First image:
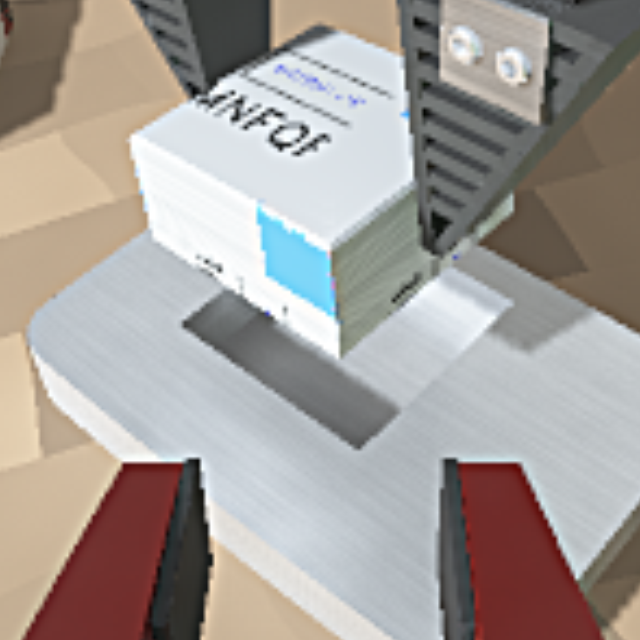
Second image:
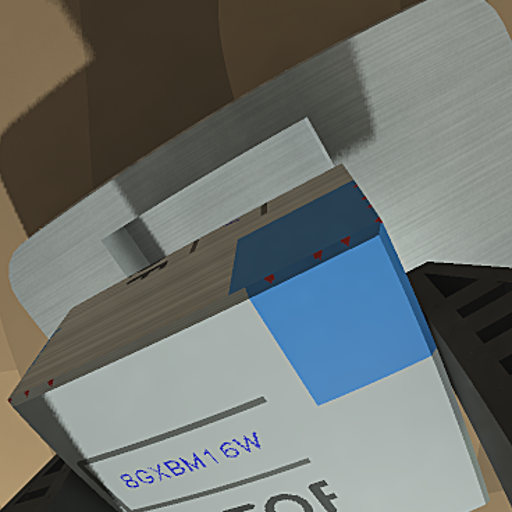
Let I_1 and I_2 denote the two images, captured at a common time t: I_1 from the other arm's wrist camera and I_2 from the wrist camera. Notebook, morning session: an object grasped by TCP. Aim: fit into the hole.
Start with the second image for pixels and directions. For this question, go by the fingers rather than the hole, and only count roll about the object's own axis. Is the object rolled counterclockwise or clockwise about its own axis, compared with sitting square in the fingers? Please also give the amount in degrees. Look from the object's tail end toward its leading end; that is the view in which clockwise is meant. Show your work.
Across its leading end, its midline runs from [158, 405] to [400, 299]
Square in the fingers, that would run from [159, 407] to [399, 297]
So it's rolled about 1° clockwise
Final answer: Clockwise, 1°

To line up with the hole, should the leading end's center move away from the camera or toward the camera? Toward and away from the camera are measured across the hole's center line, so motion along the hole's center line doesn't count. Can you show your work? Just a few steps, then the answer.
The second image: leading end at [271, 359], hole at [260, 278]
The first image: leading end at [333, 226], hole at [347, 313]
Let g be the gap along the axis, d the offset away from the second image's camera, and s the offset to the right in the second image
s ≈ 1.4 mm
In the second image it looks 14.5 mm out along the axis: 0.42 g + 0.91 d - 0.01 s = 14.5
In the first image it looks 17.8 mm out along the axis: 0.68 g - 0.25 d - 0.69 s = 17.8
Solving: g = 28.6 mm, d = 2.7 mm
Final answer: Toward

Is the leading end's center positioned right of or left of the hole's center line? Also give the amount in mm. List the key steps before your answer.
Leading end at [271, 359], hole at [260, 278]
Gap along the axis ≈ 28.7 mm
Pushed straight in, it lands at [267, 289]
Its miss has a component of 6.1 px right
Scale that way ≈ 4.32 px/mm
Offset = 6.1 / 4.32 = 1.4 mm
Final answer: Right, 1.4 mm

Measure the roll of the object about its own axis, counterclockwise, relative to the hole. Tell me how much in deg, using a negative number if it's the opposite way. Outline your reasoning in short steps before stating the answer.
Across its leading end, its midline runs from [158, 405] to [400, 299]
Matched to the hole, that would run from [159, 407] to [399, 297]
So it's rolled about 1° clockwise
Final answer: -1

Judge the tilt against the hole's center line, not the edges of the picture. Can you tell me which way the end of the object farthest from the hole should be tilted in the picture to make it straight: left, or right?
Right

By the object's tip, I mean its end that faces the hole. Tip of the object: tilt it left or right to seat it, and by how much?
Left by 2°
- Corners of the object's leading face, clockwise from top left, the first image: [160, 241], [327, 125], [506, 215], [340, 357]
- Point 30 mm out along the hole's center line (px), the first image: [342, 214]
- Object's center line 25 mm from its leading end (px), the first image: [324, 127]
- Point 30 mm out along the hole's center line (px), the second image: [262, 351]
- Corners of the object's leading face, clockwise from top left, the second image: [79, 307], [338, 169], [441, 396], [223, 479]
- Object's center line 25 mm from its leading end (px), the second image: [270, 464]
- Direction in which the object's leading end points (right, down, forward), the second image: [0.06, -0.40, 0.92]
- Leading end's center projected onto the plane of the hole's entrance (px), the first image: [338, 320]

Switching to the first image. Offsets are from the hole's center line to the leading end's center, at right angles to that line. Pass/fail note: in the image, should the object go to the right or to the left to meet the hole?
To the right

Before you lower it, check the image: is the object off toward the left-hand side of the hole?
Yes
